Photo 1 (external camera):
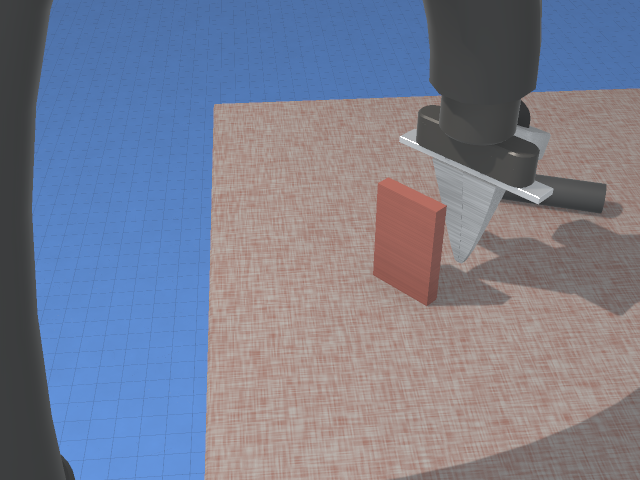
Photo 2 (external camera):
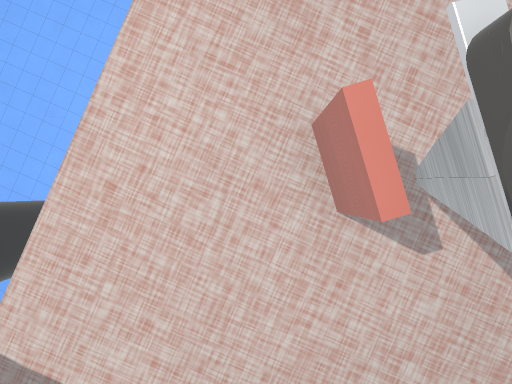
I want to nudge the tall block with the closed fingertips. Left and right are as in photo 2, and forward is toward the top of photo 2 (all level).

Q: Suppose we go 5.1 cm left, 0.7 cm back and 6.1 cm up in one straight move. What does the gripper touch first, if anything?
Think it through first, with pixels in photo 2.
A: Path of the gripper's tip: (420, 177) to (364, 187)
Height above the table: 1.5 cm to 7.6 cm
After 5.5 cm, a finger hits the tall block at (402, 184).
Answer: The tall block
